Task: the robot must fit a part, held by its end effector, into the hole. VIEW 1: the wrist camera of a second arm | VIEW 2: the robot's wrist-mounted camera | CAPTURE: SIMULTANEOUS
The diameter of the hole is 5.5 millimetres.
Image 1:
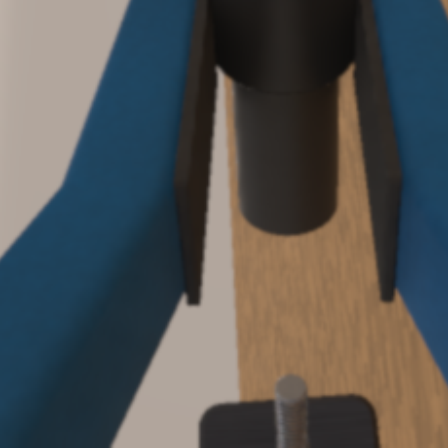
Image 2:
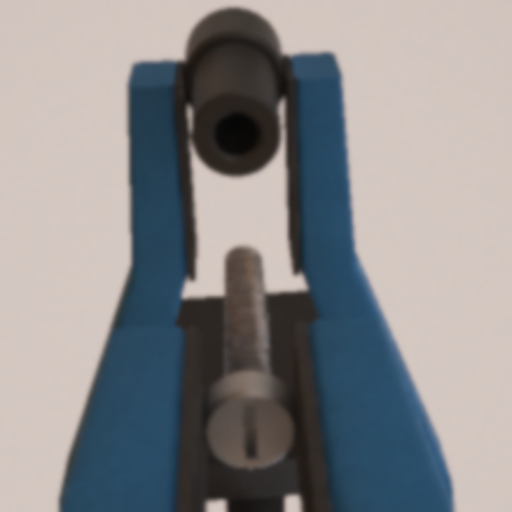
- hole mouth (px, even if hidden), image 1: (288,203)
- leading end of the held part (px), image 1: (291,386)
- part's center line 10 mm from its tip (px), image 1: (292,440)
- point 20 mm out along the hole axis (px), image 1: (291,331)
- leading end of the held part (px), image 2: (243,261)
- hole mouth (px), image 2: (236,136)
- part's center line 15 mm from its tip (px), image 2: (246,340)
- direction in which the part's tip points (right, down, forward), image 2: [-0.02, -0.51, 0.86]
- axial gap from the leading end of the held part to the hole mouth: 2.59 cm
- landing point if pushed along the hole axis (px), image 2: (239,160)
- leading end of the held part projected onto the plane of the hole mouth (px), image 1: (287,223)
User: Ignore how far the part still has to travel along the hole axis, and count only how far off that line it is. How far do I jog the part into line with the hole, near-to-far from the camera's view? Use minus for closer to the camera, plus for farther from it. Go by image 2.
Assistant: -3.1 mm
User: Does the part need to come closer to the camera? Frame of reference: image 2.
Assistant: Yes.
